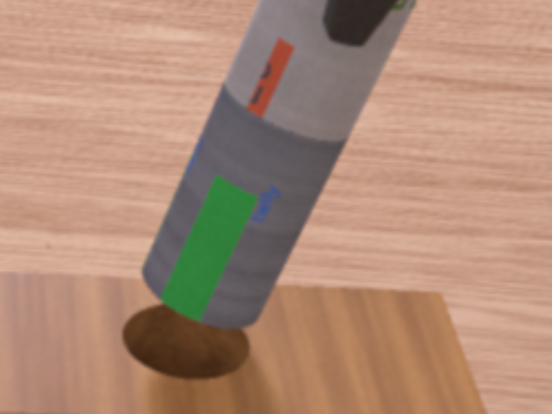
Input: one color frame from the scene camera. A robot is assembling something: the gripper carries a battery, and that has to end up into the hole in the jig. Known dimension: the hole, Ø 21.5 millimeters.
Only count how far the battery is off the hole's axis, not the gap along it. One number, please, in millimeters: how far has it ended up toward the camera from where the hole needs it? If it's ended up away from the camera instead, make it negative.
-3.0 mm
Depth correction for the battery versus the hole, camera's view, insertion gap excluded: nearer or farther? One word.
nearer
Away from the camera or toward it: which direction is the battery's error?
Away from the camera.
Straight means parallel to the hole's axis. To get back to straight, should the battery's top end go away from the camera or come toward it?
Toward
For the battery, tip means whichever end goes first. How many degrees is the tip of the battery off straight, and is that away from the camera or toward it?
7.2°, toward the camera
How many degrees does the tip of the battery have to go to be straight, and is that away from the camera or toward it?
7.2°, away from the camera
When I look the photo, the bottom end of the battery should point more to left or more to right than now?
right
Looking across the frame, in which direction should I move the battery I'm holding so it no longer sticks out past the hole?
To the left.
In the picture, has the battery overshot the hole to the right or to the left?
It has overshot to the right.
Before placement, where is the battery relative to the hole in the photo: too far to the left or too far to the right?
It's too far to the right.
